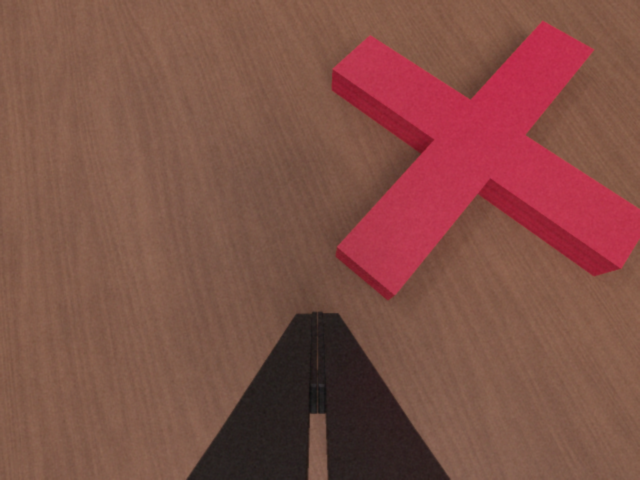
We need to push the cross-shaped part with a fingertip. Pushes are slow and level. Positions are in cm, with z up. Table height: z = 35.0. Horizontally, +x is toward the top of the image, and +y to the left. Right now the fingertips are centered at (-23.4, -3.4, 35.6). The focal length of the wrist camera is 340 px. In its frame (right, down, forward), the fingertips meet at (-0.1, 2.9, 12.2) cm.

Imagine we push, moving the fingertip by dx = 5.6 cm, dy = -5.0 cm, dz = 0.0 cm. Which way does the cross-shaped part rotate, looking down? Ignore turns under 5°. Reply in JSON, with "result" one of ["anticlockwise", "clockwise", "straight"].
{"result": "straight"}
